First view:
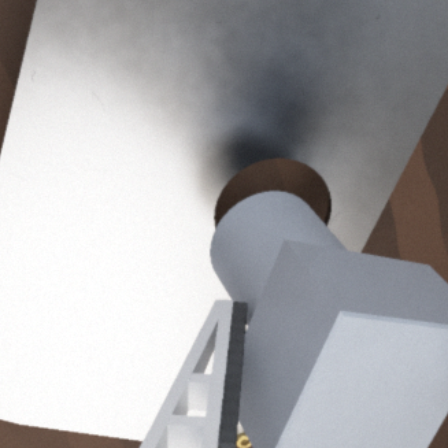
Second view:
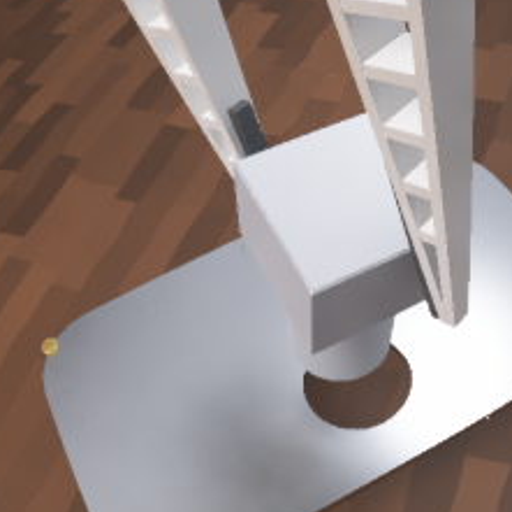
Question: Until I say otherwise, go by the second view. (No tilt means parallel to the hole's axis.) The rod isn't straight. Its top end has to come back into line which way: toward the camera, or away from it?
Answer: away
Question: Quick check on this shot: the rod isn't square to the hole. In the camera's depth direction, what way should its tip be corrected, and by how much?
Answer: Toward the camera, 7°
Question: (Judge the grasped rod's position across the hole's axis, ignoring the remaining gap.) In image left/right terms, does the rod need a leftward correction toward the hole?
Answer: No
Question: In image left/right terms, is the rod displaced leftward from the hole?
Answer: Yes
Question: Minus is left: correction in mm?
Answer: 2 mm
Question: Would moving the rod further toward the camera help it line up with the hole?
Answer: Yes
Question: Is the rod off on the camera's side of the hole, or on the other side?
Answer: the other side
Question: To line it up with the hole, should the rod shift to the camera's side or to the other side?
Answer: the camera's side
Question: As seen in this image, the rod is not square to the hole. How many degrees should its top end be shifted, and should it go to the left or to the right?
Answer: 7 degrees, to the left
